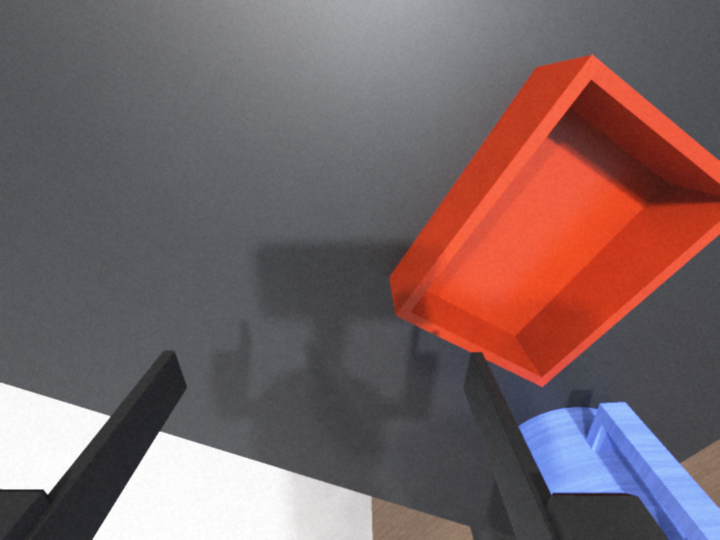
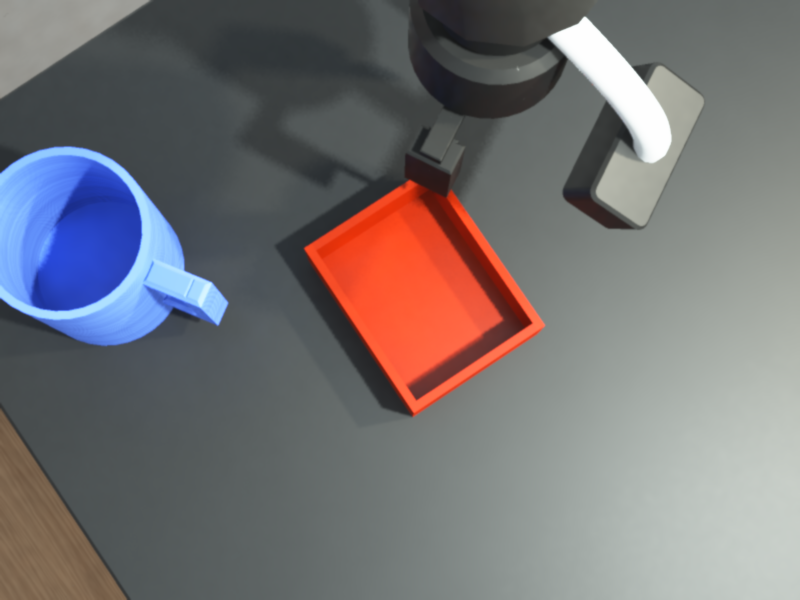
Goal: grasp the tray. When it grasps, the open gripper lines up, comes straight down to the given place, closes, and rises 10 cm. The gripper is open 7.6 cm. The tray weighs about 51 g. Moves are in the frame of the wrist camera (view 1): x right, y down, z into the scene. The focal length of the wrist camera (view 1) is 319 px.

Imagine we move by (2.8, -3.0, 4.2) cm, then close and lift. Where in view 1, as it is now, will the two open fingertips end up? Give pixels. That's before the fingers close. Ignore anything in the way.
(311, 259) and (501, 260)

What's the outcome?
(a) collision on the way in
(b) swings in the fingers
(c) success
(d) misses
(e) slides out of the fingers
c

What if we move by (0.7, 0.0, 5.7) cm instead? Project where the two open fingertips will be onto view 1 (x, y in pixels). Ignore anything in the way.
(268, 328) and (438, 329)

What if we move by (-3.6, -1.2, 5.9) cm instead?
(176, 301) and (342, 302)

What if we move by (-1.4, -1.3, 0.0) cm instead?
(132, 321) and (414, 322)

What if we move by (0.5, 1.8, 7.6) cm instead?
(275, 357) and (425, 358)

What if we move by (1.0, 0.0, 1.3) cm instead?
(239, 355) and (485, 356)

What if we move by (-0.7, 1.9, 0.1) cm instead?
(159, 437) and (439, 438)
